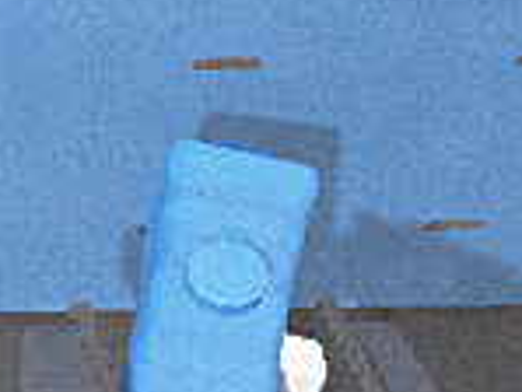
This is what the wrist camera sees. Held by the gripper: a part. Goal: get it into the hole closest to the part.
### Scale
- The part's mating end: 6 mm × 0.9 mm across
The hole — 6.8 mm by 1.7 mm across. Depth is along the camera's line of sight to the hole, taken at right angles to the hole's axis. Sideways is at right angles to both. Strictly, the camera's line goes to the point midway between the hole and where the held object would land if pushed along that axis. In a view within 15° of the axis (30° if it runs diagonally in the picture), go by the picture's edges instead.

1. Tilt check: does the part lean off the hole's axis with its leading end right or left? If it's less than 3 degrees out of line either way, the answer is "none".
right
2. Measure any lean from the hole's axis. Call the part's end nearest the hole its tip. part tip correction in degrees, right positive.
-17
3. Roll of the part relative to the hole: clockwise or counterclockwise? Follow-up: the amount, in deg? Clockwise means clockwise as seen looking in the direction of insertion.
0 degrees
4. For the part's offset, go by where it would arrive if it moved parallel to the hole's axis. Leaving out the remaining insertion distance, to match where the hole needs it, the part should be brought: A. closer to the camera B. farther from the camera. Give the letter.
A
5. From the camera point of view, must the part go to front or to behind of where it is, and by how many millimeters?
To front, 1.5 mm
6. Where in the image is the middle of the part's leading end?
(239, 146)
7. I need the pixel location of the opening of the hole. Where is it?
(227, 64)
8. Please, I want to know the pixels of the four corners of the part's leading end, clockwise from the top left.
(209, 137), (272, 150), (269, 156), (207, 143)
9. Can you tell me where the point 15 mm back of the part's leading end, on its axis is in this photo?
(217, 269)
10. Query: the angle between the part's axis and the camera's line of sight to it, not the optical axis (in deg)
48
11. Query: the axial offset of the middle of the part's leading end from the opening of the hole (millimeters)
9.2
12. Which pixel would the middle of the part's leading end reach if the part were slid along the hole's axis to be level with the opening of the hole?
(222, 75)
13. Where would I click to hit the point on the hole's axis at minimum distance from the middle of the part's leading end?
(244, 135)
